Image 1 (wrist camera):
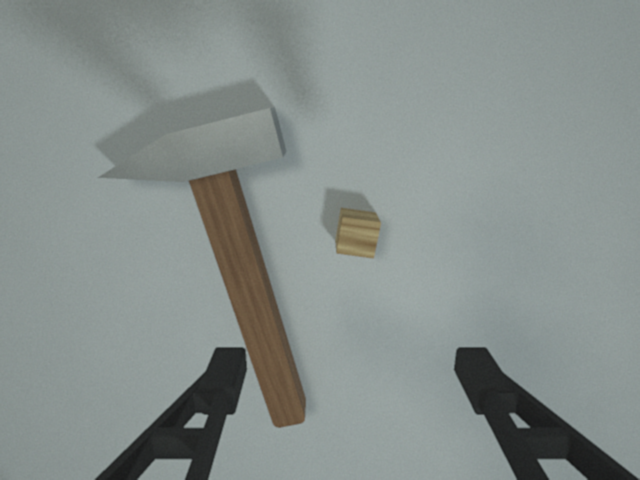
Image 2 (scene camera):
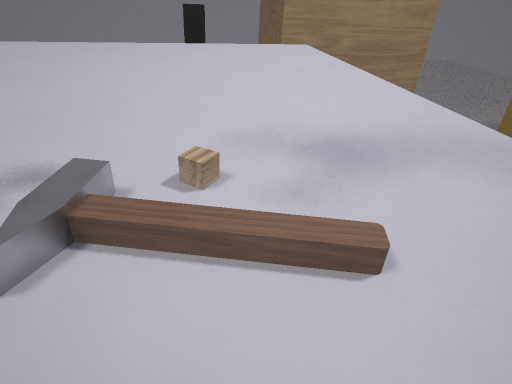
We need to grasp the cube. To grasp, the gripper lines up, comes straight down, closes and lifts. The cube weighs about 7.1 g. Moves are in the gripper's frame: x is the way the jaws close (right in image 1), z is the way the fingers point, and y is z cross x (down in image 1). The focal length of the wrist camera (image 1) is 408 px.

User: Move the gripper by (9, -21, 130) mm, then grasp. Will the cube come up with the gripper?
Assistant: No.
